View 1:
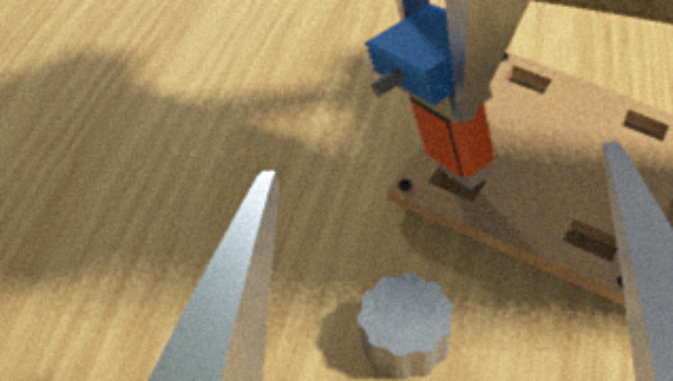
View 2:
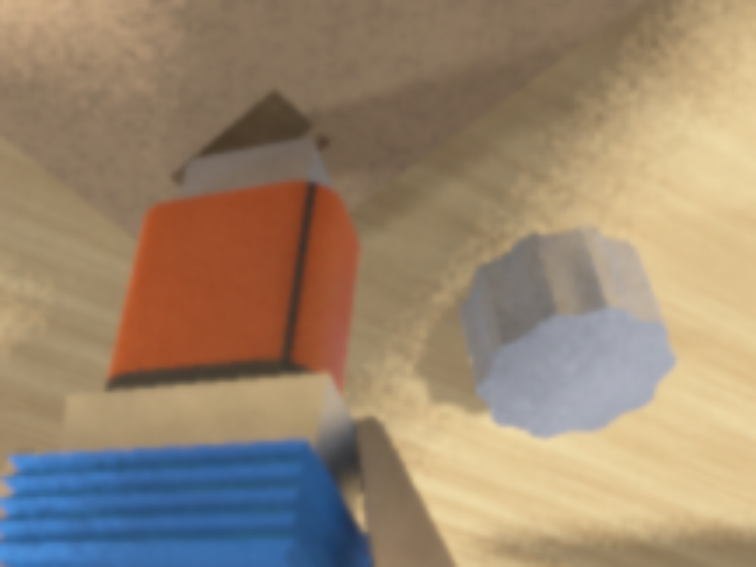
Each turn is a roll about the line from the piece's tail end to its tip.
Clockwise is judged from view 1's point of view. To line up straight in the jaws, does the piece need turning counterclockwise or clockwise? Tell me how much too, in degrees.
Clockwise, 15.1°
